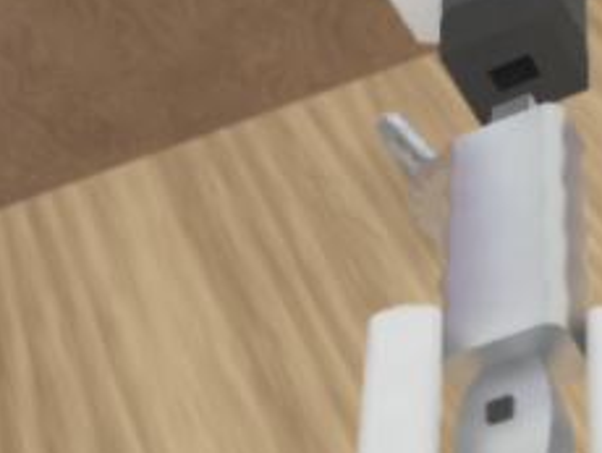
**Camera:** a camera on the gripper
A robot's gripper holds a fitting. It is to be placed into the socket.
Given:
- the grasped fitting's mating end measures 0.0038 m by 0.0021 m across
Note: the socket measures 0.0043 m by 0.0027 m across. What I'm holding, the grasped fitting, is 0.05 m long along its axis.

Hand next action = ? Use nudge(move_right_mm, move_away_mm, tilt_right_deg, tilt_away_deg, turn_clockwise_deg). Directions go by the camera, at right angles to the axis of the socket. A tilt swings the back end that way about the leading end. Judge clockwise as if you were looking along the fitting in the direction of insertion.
nudge(-0.2, 0.2, 0, 0, -1)
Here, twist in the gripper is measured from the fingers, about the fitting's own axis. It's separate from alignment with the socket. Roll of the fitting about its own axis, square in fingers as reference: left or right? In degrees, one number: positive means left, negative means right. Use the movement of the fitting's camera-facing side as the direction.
26
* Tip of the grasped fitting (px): (515, 108)
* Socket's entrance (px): (514, 73)
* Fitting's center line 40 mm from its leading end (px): (513, 425)
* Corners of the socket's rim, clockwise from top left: (486, 71), (529, 53), (541, 75), (499, 92)
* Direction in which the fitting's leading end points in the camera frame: [0.00, -0.67, 0.74]
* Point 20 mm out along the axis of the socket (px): (513, 210)
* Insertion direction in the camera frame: [0.00, -0.67, 0.74]
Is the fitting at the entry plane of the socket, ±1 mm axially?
No
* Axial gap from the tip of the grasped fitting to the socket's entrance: 6 mm
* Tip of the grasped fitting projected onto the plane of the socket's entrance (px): (516, 72)
